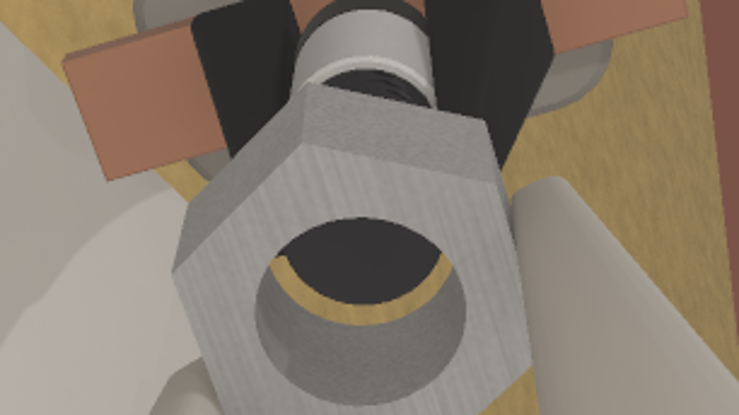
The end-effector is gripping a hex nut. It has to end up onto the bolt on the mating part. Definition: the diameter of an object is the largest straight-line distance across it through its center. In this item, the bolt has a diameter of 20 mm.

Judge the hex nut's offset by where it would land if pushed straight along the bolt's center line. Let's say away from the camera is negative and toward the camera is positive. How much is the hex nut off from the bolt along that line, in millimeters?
+6.8 mm
